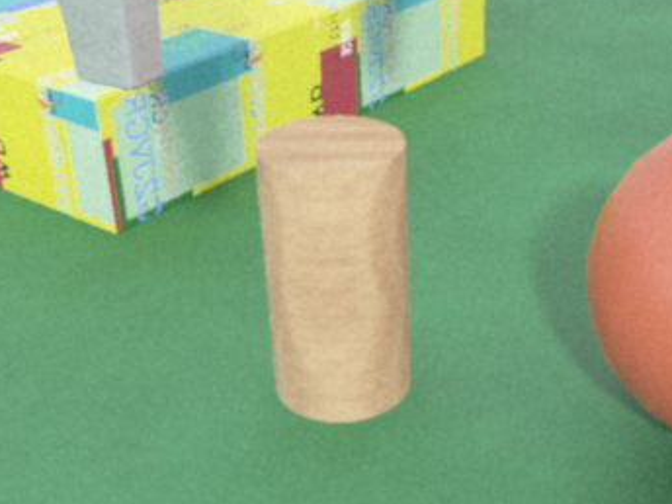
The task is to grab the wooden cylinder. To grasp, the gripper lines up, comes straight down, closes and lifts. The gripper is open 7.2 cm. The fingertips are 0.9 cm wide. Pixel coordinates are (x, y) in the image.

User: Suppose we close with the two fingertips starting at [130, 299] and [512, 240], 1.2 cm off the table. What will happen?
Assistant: A finger catches its edge, and pushes it aside.
